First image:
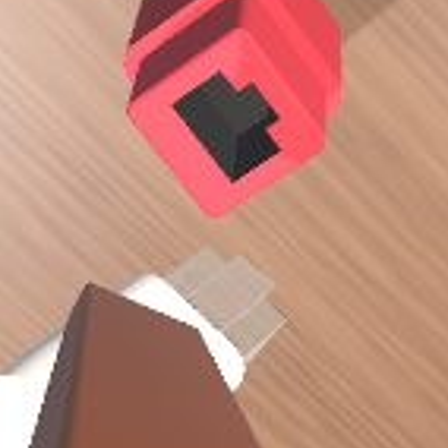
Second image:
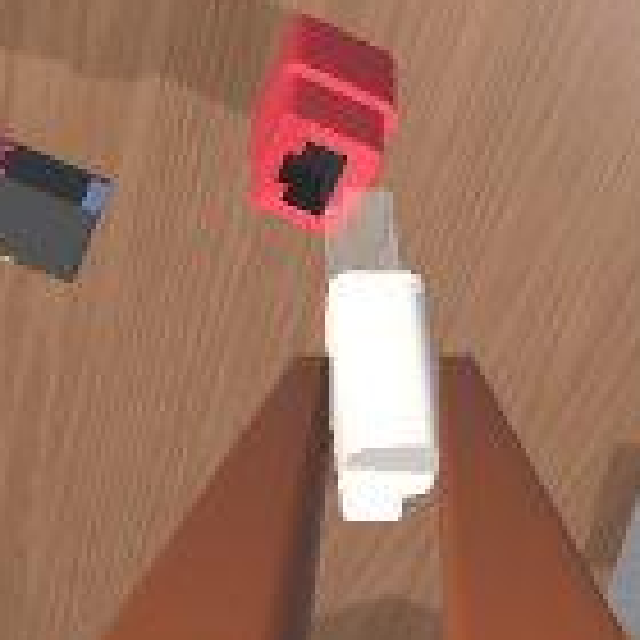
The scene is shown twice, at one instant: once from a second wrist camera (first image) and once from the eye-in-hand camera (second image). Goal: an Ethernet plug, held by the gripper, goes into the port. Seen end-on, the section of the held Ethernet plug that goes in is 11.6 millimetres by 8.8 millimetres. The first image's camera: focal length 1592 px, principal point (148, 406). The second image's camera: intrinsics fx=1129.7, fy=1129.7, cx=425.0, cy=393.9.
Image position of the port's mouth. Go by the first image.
(226, 127)

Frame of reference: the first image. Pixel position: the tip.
(231, 301)

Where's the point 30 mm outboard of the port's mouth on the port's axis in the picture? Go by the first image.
(211, 239)

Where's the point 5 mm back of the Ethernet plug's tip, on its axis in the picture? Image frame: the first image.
(211, 317)

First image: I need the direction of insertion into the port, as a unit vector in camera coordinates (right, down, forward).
[0.09, -0.53, 0.84]

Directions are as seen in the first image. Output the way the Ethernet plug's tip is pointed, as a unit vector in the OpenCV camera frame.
[0.47, -0.39, 0.79]

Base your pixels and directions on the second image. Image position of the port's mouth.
(314, 179)

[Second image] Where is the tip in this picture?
(362, 215)

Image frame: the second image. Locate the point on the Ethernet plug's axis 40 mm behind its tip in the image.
(388, 462)

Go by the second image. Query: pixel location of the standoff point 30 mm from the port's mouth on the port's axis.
(303, 277)

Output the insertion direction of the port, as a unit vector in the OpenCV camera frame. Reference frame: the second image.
[-0.02, -0.62, 0.78]

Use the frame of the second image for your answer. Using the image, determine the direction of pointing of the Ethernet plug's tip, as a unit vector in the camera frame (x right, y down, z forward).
[-0.11, -0.87, 0.48]

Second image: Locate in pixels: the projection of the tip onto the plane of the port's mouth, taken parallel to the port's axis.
(365, 143)

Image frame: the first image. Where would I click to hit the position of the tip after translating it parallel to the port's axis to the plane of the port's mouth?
(241, 210)

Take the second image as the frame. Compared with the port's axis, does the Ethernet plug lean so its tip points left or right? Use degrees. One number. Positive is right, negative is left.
-8

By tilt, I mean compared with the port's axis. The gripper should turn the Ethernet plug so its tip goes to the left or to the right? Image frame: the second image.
So the tip goes to the right.

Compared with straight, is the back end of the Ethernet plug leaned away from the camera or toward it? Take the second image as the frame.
Away from the camera

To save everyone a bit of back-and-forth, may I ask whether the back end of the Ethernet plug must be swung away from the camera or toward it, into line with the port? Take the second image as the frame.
Toward

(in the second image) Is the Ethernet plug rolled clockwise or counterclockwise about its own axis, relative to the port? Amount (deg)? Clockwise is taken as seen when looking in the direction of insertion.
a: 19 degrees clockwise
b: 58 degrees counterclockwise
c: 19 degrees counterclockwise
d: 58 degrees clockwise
c

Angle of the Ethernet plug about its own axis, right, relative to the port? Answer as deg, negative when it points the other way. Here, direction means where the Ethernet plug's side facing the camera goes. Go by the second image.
-19

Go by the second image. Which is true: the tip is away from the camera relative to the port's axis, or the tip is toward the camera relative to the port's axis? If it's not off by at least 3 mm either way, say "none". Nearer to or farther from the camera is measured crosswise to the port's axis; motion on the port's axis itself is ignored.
toward

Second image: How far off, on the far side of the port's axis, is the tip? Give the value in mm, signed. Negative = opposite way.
-7.4

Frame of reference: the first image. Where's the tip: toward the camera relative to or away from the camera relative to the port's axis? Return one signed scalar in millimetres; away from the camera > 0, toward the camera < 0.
+10.4

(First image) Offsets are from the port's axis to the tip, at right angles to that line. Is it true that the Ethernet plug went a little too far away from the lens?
Yes

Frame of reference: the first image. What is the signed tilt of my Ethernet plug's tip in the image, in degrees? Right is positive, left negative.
23°

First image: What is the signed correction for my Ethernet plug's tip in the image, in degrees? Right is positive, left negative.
-23°
